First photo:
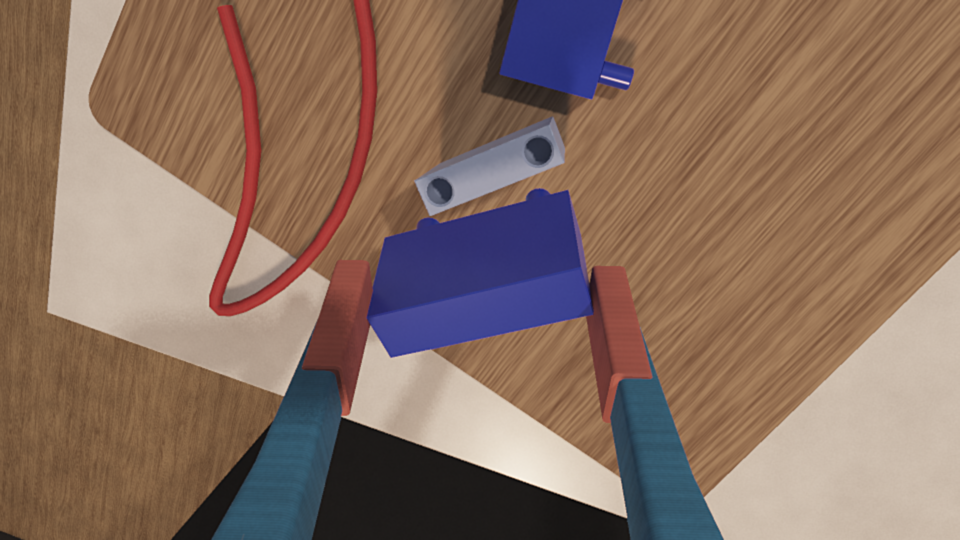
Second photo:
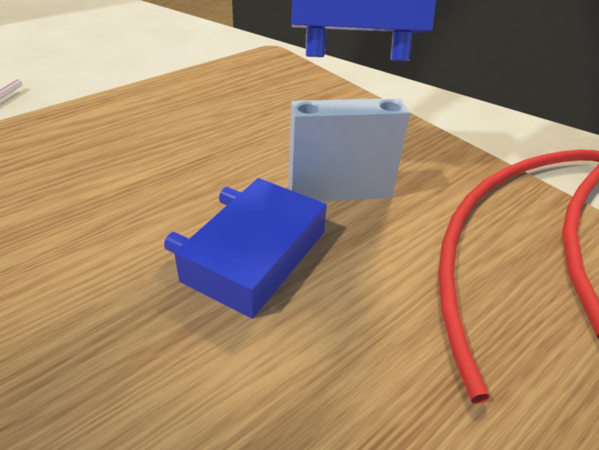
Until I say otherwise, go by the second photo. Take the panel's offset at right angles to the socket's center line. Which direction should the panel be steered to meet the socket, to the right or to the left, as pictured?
It should be steered to the left.
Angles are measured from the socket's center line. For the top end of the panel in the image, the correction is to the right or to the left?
right
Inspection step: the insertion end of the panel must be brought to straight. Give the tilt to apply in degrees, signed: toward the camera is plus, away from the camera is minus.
-23°
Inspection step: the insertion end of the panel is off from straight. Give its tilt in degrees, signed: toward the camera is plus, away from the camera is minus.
23°
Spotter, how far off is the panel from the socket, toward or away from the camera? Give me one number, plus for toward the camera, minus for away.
-11.0 mm
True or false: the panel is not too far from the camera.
False
